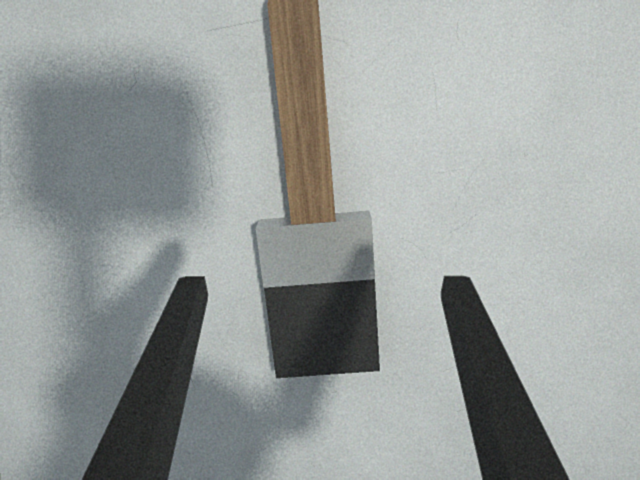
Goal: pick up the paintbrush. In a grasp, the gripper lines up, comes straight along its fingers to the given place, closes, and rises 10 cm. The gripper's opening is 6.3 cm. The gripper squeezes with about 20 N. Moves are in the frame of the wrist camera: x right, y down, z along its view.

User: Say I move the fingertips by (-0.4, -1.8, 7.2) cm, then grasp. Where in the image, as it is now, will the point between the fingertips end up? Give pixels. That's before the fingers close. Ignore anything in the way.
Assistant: (312, 226)

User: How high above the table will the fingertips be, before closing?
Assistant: 0.7 cm

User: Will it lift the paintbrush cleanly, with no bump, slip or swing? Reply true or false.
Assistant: true

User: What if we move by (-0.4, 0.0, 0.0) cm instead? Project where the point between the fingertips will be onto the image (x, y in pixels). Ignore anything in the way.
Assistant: (310, 284)

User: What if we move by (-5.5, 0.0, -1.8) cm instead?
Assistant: (88, 291)
